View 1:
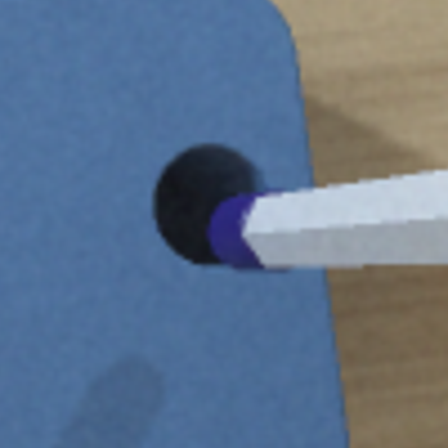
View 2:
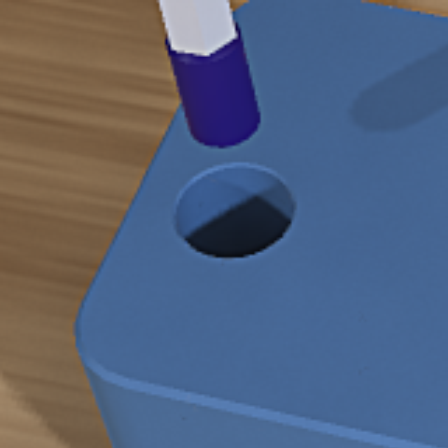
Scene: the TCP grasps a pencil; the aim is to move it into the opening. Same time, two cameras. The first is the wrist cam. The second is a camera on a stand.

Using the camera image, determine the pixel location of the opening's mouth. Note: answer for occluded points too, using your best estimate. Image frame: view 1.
[213, 206]
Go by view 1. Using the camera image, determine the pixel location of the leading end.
[242, 233]
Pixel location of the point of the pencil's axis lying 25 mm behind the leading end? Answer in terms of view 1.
[308, 228]
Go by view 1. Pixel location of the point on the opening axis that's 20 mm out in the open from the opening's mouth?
[251, 190]
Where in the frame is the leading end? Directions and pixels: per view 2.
[226, 128]
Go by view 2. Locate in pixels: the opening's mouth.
[234, 209]
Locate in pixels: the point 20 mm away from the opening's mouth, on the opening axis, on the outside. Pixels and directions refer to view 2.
[205, 94]
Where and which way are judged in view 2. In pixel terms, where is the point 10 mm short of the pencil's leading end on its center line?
[209, 64]
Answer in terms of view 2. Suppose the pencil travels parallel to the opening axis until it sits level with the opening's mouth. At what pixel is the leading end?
[239, 184]
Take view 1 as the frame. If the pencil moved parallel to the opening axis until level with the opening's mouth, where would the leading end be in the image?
[224, 239]
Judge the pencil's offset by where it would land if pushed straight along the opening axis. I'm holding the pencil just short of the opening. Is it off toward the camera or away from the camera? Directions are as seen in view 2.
It's off away from the camera.
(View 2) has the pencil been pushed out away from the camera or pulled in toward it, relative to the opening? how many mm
pushed out away from the camera, 4.0 mm
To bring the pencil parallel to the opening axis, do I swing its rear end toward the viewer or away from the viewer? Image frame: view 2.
toward
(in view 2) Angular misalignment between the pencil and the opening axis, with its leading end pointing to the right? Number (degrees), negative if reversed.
+1
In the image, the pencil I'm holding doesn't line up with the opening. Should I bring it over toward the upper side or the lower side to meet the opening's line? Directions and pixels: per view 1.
upper
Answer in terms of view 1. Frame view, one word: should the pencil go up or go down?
up
